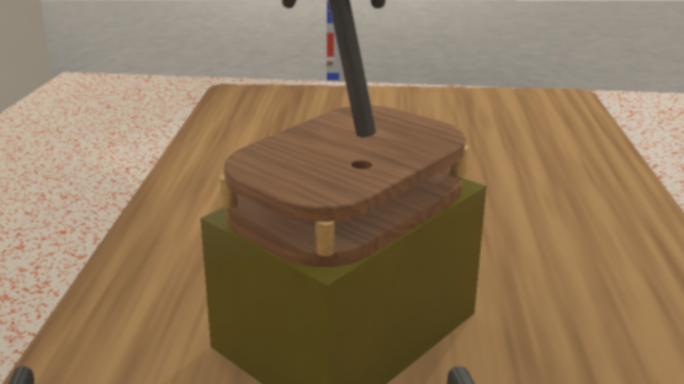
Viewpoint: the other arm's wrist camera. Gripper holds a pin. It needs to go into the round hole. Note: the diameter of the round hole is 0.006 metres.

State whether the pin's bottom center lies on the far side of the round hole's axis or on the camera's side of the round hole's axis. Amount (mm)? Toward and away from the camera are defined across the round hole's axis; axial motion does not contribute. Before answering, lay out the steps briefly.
Bottom at (366, 133), round hole at (361, 164)
Gap along the axis ≈ 11.5 mm
Pushed straight in, it lands at (365, 172)
Its miss has a component of 7.4 px towards the camera
Scale that way ≈ 1.53 px/mm
Offset = 7.4 / 1.53 = 4.8 mm
Final answer: camera's side, 4.8 mm
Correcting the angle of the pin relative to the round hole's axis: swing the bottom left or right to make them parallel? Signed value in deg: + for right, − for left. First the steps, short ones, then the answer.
Bottom at (366, 133)
30 mm back along its center line: (344, 27)
If it were straight, that would be at (368, 25)
The difference has a component of 24.1 px left
At about 3.97 px/mm, that's 24.1 / 3.97 = 6.1 mm
Its top leans asin(6.1 / 30) = 12° that way, so its bottom points right
Final answer: -12
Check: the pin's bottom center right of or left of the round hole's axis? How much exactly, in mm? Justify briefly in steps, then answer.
Bottom at (366, 133), round hole at (361, 164)
Gap along the axis ≈ 11.5 mm
Pushed straight in, it lands at (365, 172)
Its miss has a component of 4.2 px right
Scale that way ≈ 3.64 px/mm
Offset = 4.2 / 3.64 = 1.2 mm
Final answer: right, 1.2 mm
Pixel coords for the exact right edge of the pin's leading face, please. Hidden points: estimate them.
(376, 132)
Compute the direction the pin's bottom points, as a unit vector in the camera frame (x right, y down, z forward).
[0.25, 0.92, 0.31]
